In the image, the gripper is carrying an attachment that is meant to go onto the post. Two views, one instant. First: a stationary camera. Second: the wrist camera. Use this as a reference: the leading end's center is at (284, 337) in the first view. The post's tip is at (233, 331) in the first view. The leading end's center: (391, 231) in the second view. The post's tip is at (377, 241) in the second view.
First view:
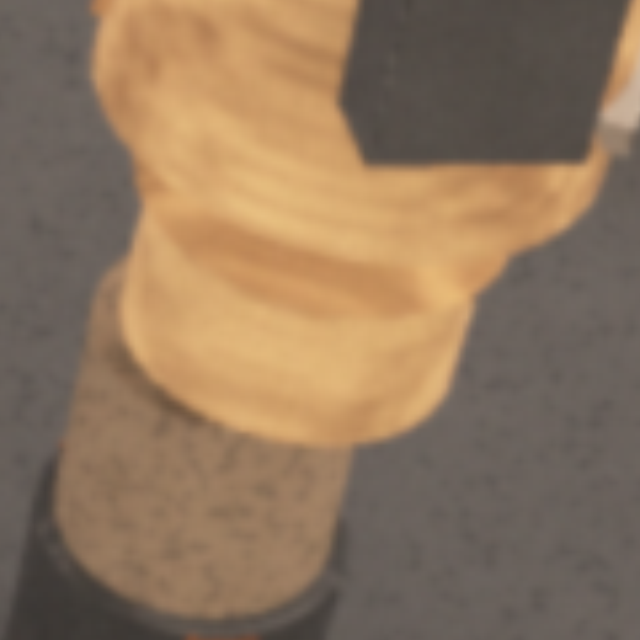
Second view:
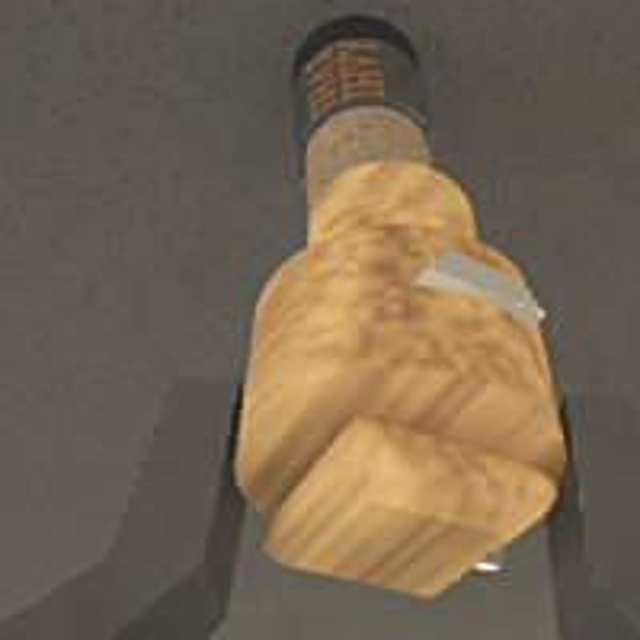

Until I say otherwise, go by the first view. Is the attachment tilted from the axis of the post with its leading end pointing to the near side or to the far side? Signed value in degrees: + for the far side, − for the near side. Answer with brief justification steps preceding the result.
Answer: If it were straight, the attachment would be seen about 47° from end-on
It's seen about 52° from end-on
Its tail end leans 52 - 47 = 5° to the far side, so its leading end points to the near side
Answer: -5
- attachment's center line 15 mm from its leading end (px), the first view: (320, 207)
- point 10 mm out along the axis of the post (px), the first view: (251, 252)
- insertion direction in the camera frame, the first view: [-0.04, 0.73, 0.68]
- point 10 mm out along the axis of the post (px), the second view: (381, 279)
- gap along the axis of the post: 1.6 mm
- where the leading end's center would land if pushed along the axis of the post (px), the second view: (390, 225)
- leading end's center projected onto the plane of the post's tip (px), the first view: (281, 349)
